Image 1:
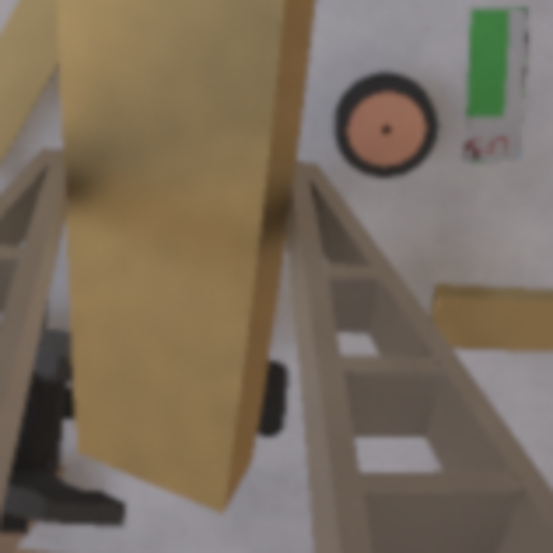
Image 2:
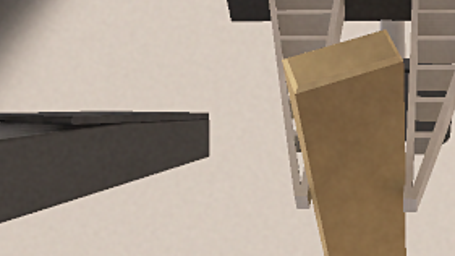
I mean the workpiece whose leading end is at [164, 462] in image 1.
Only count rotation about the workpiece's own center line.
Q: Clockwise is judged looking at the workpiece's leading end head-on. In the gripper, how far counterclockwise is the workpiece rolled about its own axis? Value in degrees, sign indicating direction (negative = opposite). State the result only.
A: 24
